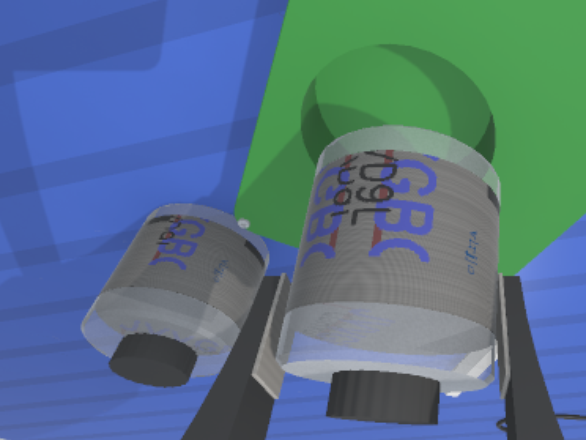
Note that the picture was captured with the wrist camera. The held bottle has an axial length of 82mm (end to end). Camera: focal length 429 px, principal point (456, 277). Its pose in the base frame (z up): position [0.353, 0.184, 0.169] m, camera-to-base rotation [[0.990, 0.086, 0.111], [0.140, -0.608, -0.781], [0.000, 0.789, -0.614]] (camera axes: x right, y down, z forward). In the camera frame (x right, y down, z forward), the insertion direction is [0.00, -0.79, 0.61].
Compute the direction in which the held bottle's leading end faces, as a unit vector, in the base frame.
[0.02, 0.29, -0.96]
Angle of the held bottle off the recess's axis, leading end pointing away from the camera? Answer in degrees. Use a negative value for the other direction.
-17.1
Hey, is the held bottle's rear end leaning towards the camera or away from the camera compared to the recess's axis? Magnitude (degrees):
17.1° away
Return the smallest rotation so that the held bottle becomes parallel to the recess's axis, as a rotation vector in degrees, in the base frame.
[-17, 1, 0]
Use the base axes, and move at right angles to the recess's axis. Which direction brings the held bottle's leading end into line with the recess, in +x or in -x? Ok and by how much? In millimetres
5.5 mm -x
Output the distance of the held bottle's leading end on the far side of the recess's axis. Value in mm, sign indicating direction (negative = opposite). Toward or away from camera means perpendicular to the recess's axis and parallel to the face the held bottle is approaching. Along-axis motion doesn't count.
3.9
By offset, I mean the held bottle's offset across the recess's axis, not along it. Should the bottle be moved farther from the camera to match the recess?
No
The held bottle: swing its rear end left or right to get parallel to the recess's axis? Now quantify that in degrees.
0.5° right
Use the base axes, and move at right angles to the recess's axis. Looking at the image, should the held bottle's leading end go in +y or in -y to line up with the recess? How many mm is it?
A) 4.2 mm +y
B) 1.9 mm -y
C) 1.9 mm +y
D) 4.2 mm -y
A
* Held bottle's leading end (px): (410, 183)
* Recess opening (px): (399, 143)
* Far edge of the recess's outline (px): (393, 212)
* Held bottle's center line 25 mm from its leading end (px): (403, 246)
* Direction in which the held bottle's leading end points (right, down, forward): [0.06, -0.93, 0.36]
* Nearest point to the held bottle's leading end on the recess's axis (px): (396, 172)
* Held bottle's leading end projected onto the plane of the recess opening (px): (413, 154)
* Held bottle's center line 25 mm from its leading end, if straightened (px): (405, 233)
